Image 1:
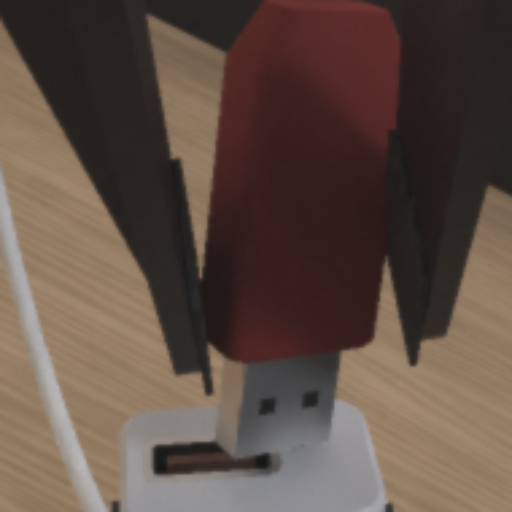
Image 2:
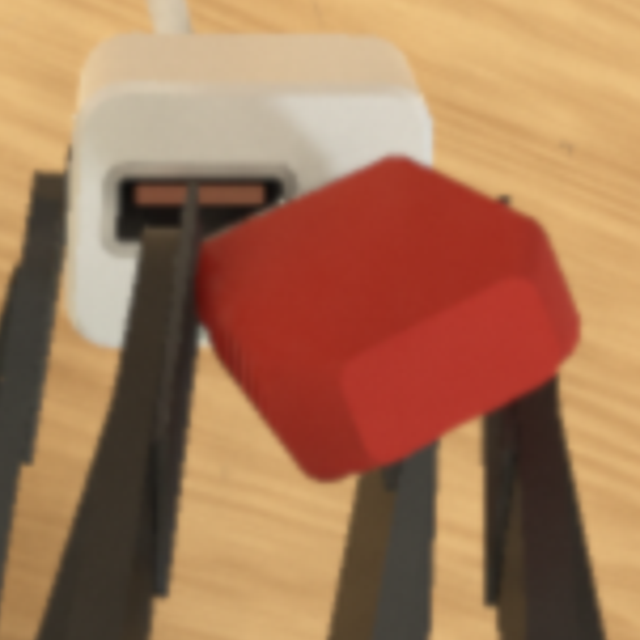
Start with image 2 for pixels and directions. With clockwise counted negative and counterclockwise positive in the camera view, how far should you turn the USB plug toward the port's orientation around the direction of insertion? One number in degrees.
-23.3°
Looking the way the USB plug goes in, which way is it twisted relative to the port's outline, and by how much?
Counterclockwise, 23.3°
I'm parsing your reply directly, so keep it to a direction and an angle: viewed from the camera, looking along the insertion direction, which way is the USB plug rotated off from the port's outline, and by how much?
counterclockwise 23.3°
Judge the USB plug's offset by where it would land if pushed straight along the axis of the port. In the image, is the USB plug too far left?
No
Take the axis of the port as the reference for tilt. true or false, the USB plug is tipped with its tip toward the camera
false
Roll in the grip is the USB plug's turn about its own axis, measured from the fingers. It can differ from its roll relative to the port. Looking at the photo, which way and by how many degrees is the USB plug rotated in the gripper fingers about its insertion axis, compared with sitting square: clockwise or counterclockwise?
counterclockwise, 25.5°
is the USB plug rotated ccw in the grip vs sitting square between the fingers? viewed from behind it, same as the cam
yes
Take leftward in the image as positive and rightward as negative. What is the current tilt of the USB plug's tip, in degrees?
8.8°
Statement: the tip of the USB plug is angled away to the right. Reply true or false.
false
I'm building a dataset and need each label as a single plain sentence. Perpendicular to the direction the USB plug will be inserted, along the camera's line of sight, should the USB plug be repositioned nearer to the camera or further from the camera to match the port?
It should be repositioned nearer to the camera.
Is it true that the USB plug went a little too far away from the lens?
Yes
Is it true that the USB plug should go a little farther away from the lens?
No
